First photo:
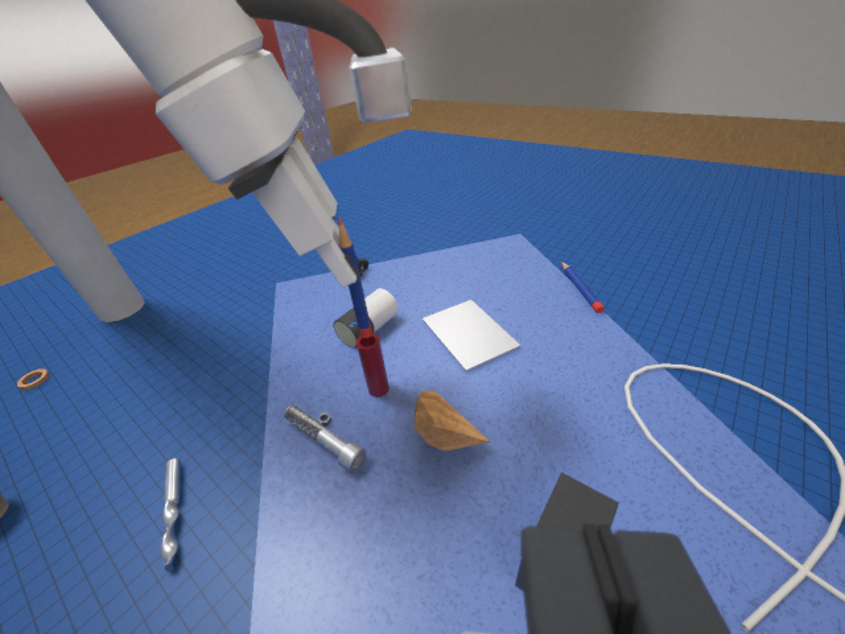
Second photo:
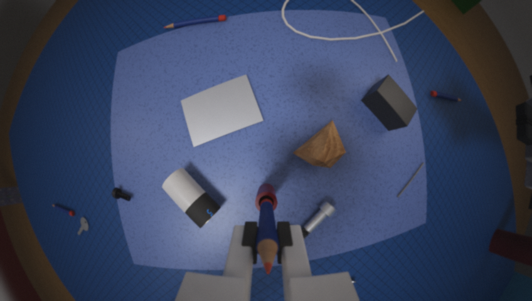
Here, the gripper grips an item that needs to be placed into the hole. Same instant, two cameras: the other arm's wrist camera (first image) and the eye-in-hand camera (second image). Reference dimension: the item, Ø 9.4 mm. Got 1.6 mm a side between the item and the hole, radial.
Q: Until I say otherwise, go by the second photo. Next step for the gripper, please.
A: It's lined up and straight, so guide it straight in.
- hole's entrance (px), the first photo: [367, 341]
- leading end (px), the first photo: [366, 334]
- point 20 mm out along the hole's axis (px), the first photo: [363, 321]
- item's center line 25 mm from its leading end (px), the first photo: [360, 309]
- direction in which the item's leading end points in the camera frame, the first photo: [0.08, 0.77, 0.63]
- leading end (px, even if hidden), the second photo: [266, 204]
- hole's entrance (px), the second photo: [266, 202]
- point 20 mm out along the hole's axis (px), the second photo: [266, 208]
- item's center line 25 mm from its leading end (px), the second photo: [266, 212]
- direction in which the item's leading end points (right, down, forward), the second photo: [-0.01, 0.04, 1.00]
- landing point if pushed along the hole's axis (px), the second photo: [266, 202]
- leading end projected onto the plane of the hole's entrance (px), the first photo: [368, 341]

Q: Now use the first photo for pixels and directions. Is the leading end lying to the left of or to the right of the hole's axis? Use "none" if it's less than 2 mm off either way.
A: none
